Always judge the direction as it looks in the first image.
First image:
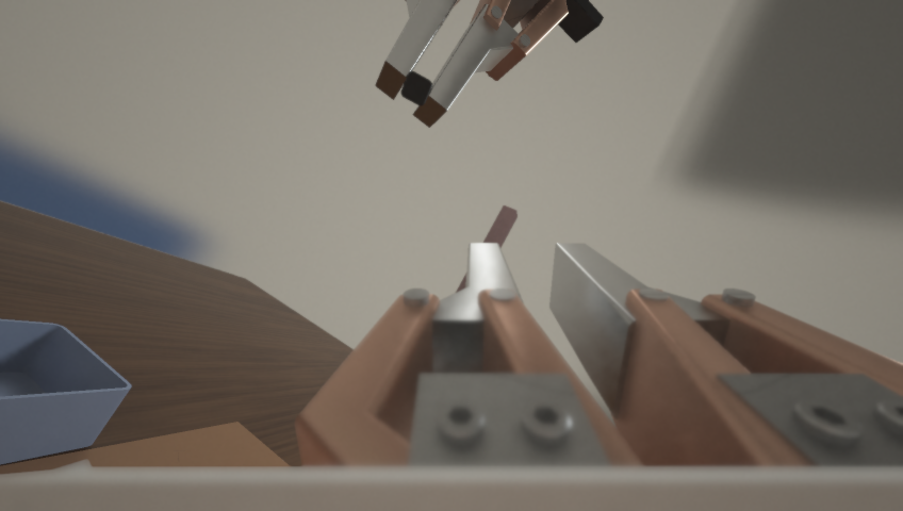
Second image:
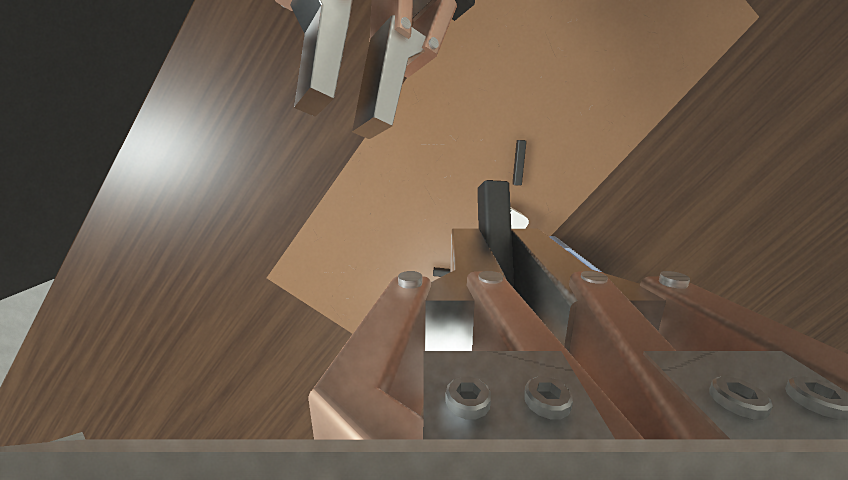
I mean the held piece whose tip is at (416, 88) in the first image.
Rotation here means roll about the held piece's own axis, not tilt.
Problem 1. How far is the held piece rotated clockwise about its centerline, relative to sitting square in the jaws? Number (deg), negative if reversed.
-10.1
